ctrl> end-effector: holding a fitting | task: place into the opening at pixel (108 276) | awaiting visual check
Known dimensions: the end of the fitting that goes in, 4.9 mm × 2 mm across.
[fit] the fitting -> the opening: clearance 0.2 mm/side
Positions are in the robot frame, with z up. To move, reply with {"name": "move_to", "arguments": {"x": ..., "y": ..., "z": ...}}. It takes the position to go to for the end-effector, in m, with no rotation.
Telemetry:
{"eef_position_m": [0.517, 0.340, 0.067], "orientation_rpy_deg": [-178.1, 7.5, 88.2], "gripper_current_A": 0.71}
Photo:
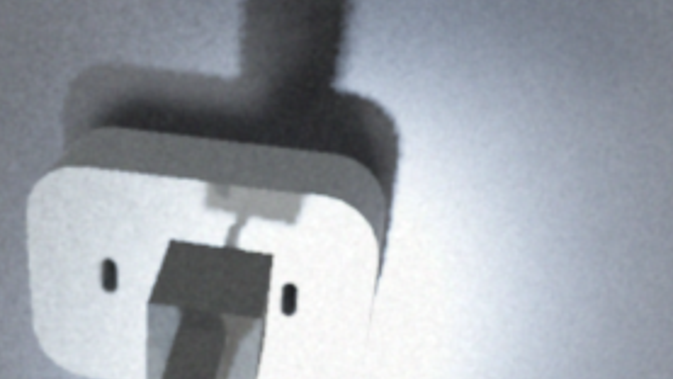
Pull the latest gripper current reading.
0.71 A
